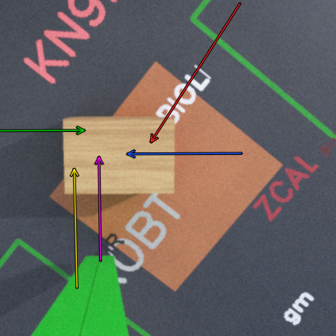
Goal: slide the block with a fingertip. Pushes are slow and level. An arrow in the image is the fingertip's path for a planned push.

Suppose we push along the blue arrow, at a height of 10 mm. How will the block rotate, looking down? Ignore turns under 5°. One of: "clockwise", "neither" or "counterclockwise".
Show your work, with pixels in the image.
The push goes from (241, 153) to (127, 153).
In the image, it goes mostly left.
The center of mass is at (119, 152).
The push's line passes through the center of mass.
Pushing left, through the center of mass, slides it with almost no turn.
Answer: neither
